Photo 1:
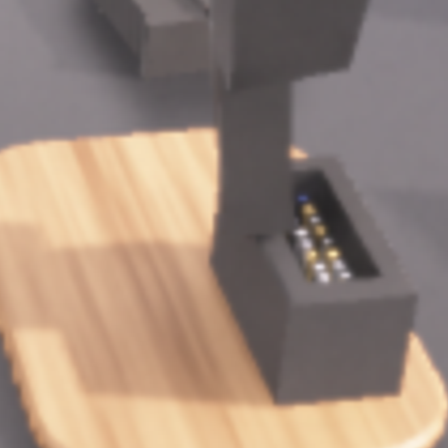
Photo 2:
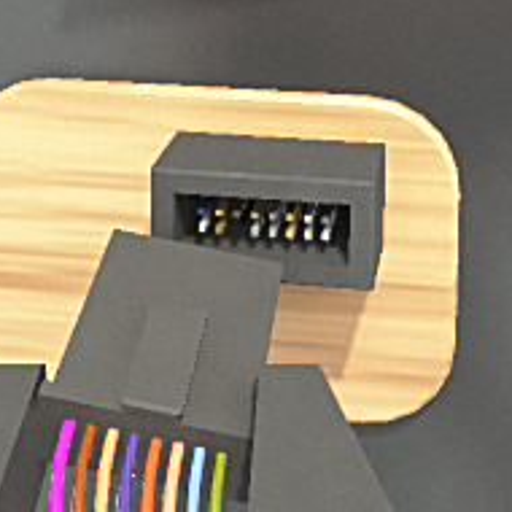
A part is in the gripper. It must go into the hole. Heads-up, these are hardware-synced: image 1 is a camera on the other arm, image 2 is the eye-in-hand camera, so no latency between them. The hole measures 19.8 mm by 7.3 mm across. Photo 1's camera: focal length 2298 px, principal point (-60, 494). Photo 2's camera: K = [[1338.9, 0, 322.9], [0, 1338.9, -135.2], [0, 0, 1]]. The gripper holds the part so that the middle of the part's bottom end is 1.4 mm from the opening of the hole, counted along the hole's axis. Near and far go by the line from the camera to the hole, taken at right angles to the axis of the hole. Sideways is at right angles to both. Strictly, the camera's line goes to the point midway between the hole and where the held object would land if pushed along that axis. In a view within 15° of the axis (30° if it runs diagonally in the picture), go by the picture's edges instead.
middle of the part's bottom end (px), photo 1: (252, 176)
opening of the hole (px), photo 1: (315, 224)
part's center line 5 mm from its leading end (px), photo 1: (251, 135)
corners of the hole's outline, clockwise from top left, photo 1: (252, 174), (321, 168), (383, 277), (309, 284)
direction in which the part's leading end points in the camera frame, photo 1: [0.11, 0.70, 0.70]
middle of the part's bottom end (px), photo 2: (194, 269)
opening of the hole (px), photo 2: (260, 230)
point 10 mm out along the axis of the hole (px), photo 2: (242, 270)
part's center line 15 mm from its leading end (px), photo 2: (170, 355)
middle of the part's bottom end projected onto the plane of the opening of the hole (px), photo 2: (197, 263)
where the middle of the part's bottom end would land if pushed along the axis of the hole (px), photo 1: (250, 189)
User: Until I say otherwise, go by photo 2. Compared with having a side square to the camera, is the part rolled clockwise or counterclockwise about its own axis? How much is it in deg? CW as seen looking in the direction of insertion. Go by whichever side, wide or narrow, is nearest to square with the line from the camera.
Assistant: 4 degrees counterclockwise
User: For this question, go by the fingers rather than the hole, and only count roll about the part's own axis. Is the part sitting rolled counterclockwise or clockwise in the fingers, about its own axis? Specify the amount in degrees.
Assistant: 11 degrees clockwise
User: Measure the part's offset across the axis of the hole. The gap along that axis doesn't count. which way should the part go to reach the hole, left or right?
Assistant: right
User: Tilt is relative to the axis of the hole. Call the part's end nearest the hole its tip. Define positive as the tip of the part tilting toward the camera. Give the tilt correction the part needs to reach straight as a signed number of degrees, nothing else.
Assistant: -5
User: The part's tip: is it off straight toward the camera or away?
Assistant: Toward, by 5°.
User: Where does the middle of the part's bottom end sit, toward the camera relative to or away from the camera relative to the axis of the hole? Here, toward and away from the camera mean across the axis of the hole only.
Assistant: away
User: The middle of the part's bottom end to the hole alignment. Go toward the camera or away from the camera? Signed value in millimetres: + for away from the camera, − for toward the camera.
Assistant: -7.1
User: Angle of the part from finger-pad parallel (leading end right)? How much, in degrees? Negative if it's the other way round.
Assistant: 4
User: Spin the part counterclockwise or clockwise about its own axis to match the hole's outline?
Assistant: counterclockwise
